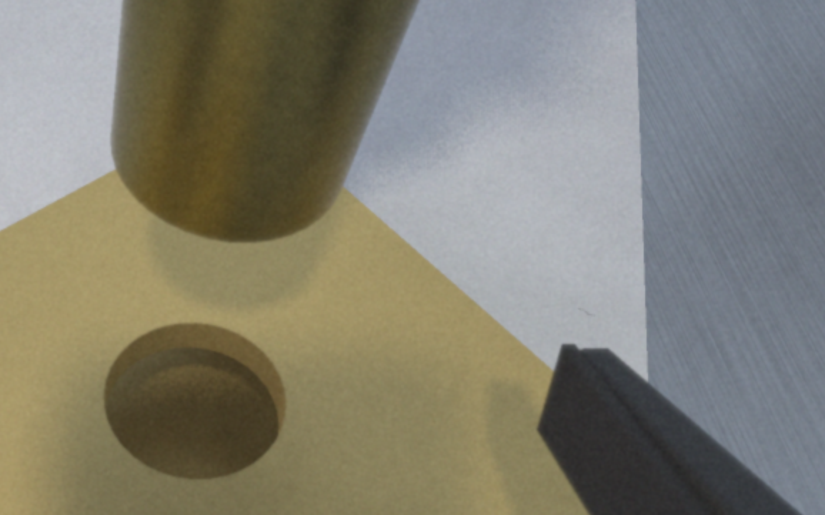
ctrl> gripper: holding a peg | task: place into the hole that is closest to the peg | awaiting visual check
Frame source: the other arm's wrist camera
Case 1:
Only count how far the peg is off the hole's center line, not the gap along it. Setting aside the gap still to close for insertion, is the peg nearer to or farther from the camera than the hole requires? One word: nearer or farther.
farther
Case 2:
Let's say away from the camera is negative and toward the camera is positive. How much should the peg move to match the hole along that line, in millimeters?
+7 mm
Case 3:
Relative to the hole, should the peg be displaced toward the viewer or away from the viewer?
Toward the viewer
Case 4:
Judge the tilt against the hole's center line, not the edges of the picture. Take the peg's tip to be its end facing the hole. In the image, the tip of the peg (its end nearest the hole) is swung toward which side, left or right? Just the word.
left
